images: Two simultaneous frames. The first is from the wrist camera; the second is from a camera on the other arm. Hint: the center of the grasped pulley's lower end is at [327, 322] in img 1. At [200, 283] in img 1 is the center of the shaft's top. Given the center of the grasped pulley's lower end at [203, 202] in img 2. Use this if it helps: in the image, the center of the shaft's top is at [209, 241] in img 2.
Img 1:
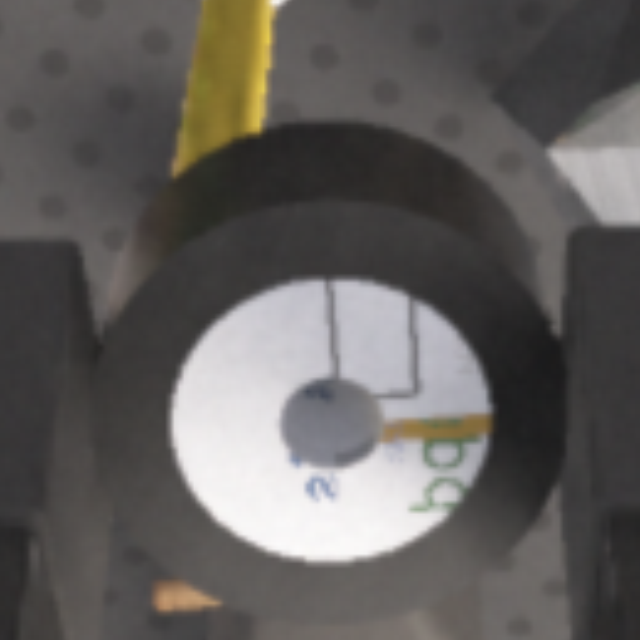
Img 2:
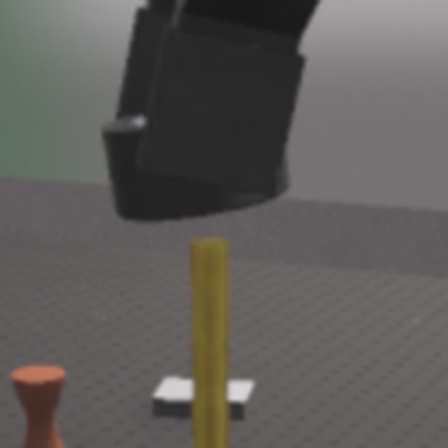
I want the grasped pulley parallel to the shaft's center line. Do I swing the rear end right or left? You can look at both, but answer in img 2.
right
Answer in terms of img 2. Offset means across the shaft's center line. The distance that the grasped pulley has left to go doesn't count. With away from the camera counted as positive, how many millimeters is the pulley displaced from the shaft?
10.1 mm
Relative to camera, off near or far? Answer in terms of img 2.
Far
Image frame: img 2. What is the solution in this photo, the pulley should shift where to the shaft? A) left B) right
B
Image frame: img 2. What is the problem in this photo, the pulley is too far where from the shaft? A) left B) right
A
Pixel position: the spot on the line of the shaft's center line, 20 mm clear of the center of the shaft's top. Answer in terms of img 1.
[180, 433]
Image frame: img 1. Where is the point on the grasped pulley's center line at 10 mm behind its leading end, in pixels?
[329, 380]
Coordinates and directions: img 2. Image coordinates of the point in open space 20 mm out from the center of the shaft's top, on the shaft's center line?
[208, 131]
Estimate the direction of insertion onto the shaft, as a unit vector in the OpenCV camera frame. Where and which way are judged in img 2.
[0.01, 0.94, 0.35]
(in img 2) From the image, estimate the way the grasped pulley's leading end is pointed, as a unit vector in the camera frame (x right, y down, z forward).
[0.16, 0.93, 0.32]
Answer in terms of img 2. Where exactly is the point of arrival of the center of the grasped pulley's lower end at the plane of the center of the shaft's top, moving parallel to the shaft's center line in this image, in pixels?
[203, 230]
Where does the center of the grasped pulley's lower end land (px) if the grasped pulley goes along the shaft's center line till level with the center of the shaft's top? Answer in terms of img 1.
[328, 284]
